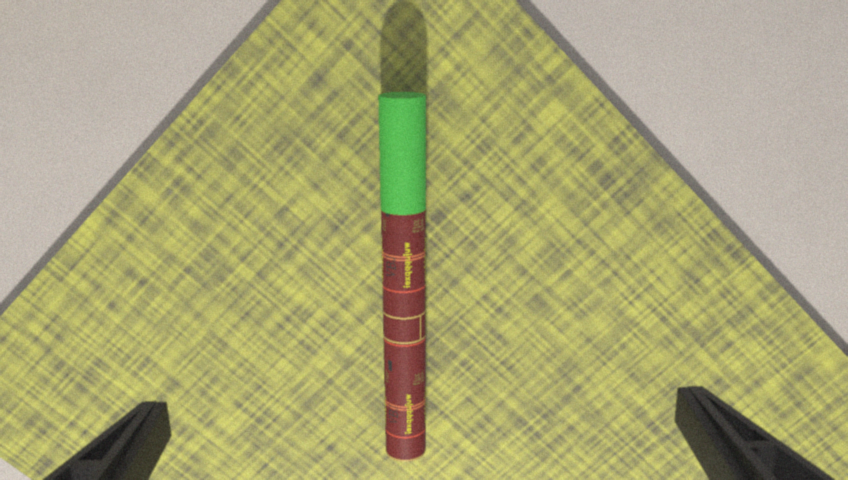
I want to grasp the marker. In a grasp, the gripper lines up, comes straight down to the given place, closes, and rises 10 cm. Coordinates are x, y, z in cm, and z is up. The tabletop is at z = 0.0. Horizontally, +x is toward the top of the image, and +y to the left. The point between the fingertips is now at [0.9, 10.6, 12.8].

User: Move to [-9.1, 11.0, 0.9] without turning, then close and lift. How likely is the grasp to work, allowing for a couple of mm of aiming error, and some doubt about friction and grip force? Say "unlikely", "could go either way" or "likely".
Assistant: unlikely

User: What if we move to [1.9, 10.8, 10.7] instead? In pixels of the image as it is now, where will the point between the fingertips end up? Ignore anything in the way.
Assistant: [413, 323]

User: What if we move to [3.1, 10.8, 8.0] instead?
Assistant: [411, 240]

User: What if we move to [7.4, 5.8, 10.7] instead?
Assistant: [645, 85]
